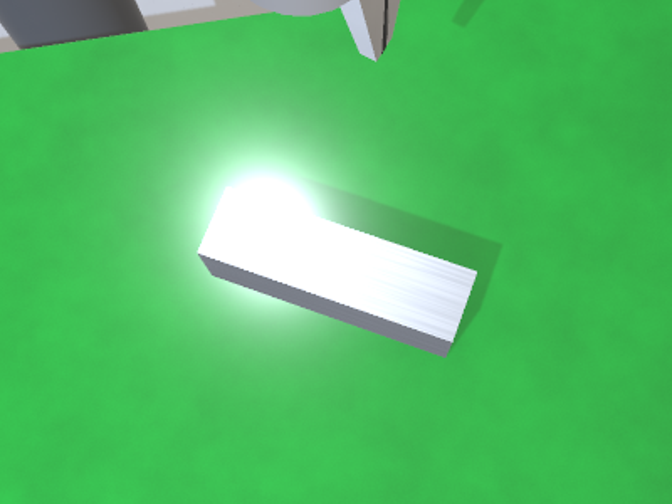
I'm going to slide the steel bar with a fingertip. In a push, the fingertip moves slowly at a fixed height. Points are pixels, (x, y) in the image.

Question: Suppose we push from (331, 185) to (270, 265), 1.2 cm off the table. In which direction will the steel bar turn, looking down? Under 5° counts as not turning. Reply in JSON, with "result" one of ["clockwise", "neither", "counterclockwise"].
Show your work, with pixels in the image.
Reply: In the image, it goes mostly down.
The center of mass is at (338, 273).
The push's line passes left of the center of mass.
Pushing down, left of the center of mass, turns it counterclockwise.
Answer: {"result": "counterclockwise"}
